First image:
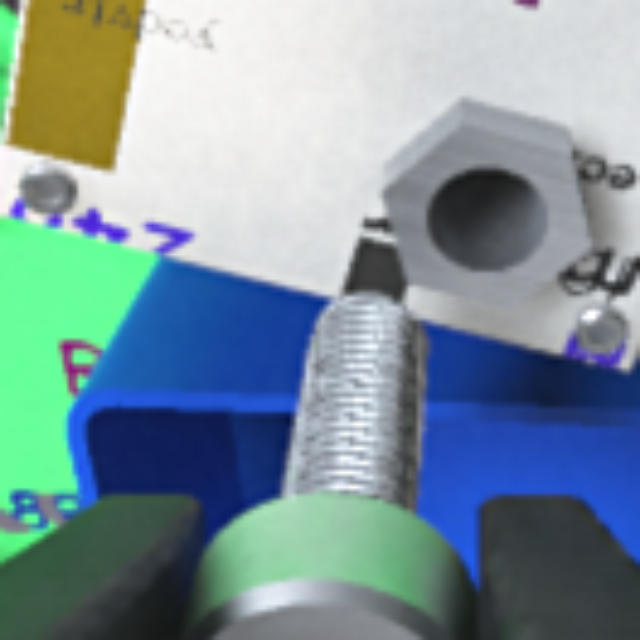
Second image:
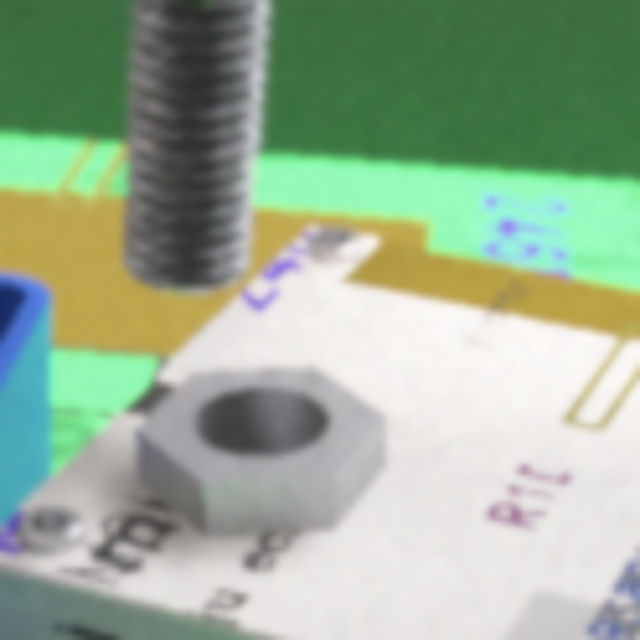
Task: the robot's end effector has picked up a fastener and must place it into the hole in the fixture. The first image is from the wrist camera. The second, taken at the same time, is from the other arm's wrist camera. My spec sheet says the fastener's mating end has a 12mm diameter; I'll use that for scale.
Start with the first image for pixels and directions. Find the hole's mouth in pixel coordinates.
(487, 220)

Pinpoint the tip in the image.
(370, 341)

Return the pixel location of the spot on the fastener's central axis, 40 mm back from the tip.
(337, 590)

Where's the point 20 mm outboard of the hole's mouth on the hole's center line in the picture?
(488, 333)

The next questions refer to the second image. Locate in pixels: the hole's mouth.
(261, 421)

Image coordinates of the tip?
(185, 266)

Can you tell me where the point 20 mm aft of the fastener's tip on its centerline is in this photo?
(197, 58)

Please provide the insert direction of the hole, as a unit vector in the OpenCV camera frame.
[0.01, 0.80, 0.59]

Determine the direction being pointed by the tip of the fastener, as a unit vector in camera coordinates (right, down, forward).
[-0.08, 0.80, 0.59]

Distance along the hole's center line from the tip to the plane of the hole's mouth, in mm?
9.0 mm

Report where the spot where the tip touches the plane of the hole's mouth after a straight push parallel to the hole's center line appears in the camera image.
(189, 352)

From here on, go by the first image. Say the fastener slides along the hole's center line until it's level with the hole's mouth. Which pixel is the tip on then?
(374, 292)

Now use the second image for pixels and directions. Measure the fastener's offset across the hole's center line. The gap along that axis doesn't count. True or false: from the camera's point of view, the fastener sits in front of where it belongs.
False

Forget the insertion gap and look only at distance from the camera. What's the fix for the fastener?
Move it toward the camera.

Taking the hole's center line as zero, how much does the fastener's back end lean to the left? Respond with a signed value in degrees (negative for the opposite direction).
-5.4

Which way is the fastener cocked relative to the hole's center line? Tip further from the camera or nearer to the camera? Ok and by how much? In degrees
further, 0.3°
